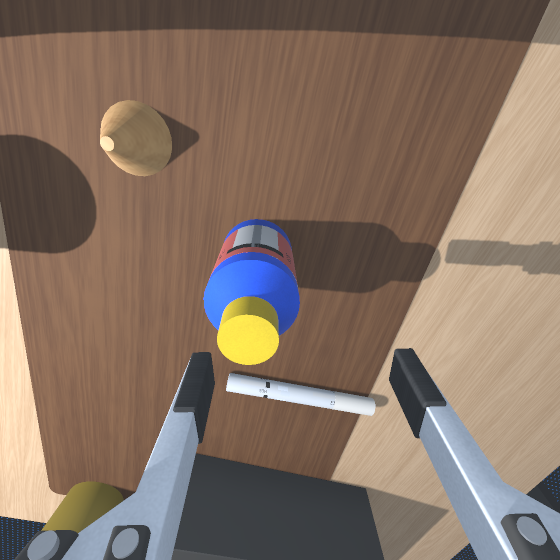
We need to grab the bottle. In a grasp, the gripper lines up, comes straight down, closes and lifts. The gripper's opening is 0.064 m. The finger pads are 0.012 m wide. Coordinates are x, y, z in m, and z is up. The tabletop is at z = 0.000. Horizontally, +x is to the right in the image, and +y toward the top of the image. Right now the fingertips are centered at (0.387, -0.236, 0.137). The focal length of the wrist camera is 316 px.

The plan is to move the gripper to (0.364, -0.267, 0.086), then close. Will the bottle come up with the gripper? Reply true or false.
false

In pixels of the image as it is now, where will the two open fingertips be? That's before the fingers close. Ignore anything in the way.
(190, 347) and (308, 344)

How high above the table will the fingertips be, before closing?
0.086 m
